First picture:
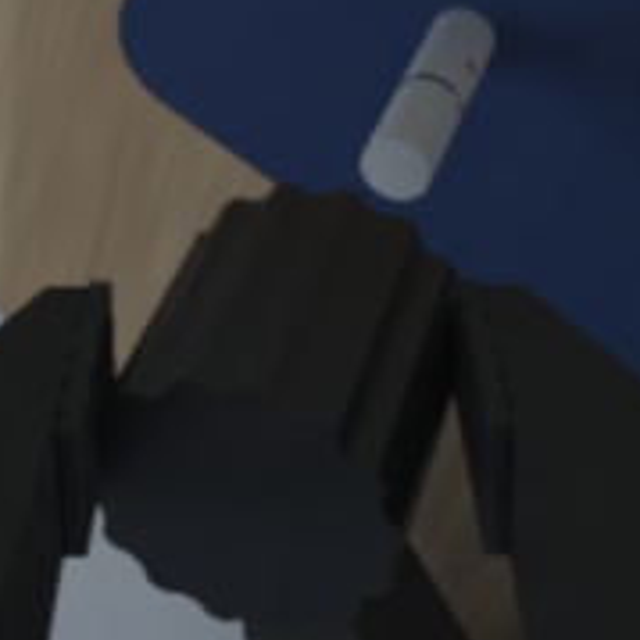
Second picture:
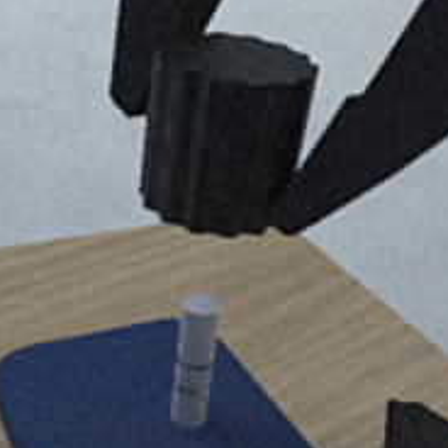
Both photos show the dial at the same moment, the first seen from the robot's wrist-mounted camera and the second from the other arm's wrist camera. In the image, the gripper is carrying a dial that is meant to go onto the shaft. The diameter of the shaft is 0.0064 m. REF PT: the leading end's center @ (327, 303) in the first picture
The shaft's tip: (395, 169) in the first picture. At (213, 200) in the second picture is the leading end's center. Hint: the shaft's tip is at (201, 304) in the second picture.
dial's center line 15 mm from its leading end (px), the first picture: (270, 433)
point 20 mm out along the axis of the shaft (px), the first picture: (324, 308)
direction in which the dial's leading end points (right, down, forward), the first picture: [0.30, -0.49, 0.82]
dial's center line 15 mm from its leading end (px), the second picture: (228, 108)
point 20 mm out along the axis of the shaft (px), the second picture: (214, 196)
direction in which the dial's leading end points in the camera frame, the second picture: [-0.11, 0.83, 0.54]
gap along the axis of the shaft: 19.3 mm
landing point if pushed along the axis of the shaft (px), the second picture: (201, 304)
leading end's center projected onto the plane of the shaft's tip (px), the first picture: (395, 169)
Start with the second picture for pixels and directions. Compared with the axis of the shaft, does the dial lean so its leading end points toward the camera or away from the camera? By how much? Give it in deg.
1° away
